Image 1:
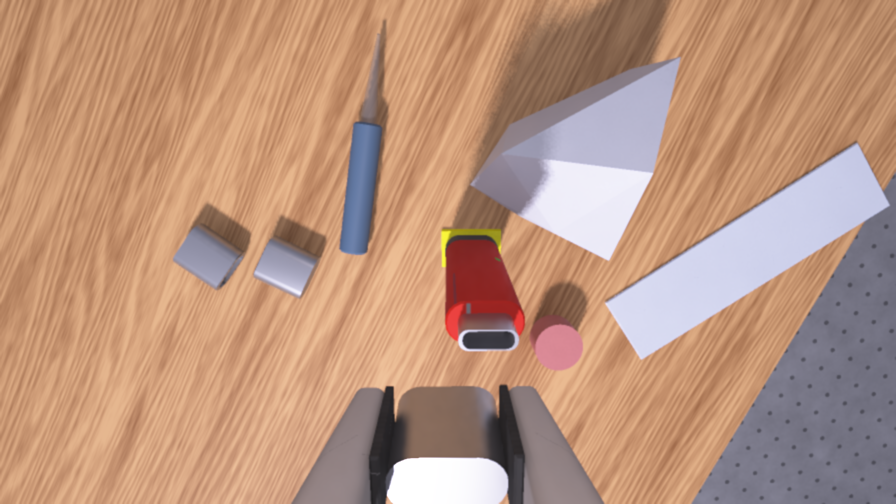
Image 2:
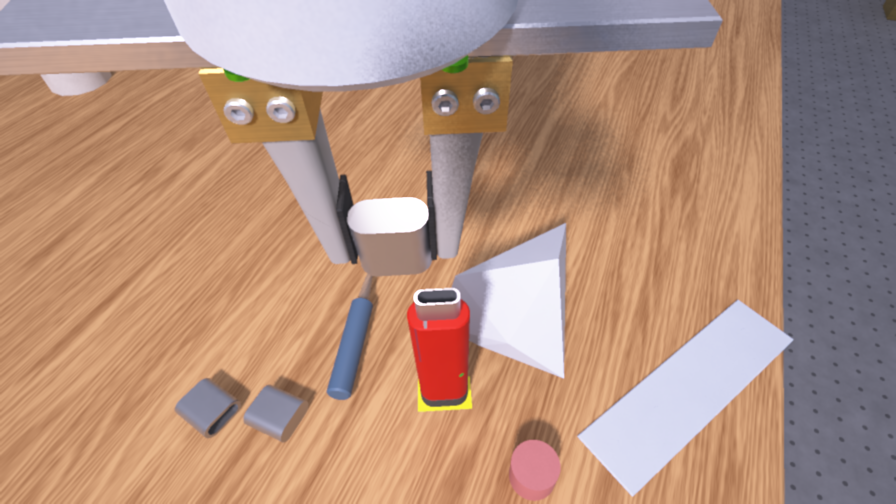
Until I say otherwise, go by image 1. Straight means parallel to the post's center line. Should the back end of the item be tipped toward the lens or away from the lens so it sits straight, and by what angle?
Toward the lens, 3°
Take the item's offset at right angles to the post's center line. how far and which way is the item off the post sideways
11.4 mm left
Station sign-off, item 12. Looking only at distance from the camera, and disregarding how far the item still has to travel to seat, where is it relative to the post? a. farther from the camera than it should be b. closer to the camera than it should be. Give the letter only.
a
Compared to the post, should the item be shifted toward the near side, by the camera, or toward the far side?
Toward the near side, 1.8 mm.
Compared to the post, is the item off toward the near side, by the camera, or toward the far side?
Toward the far side, 1.8 mm.
